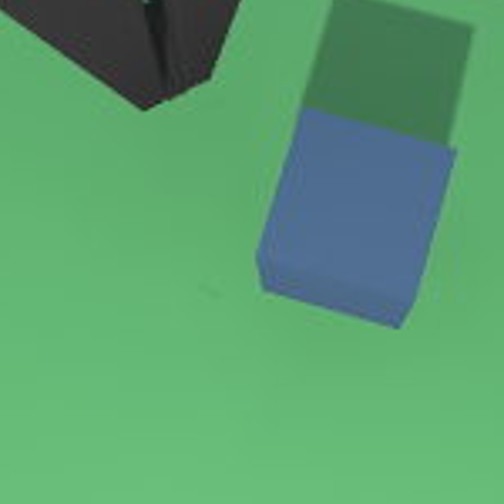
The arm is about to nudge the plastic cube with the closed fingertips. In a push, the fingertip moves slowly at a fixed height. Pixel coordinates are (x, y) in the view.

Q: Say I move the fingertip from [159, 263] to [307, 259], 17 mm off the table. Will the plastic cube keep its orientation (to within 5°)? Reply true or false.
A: false
